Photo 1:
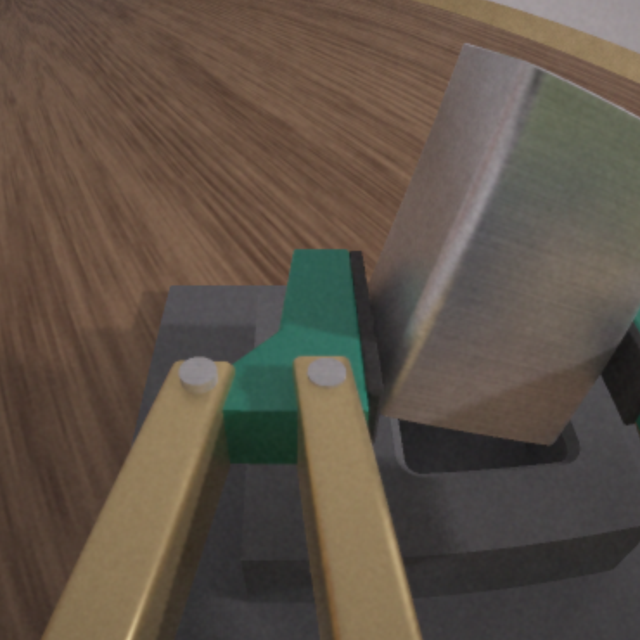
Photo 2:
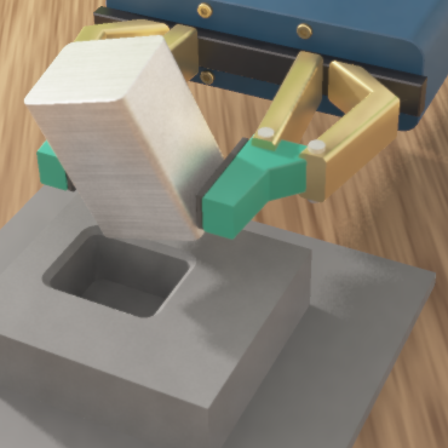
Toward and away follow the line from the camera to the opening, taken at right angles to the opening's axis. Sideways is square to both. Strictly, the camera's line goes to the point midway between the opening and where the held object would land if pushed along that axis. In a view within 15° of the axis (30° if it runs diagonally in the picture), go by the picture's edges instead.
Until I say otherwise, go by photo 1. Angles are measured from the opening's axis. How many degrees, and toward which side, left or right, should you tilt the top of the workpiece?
11 degrees, left
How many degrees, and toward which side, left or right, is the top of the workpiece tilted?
11 degrees, right
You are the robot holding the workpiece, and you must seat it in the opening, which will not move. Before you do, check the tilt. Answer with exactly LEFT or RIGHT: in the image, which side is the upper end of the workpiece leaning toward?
RIGHT
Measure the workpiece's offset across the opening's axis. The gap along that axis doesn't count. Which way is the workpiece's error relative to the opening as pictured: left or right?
Left
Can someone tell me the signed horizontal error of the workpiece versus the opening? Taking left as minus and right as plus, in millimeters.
-6.8 mm
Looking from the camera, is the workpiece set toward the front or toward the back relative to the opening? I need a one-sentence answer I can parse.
It is set toward the front.
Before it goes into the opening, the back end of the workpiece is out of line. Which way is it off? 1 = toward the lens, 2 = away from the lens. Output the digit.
2
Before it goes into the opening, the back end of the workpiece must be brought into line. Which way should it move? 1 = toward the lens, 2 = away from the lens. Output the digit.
1
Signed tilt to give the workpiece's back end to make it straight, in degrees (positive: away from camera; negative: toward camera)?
-18°
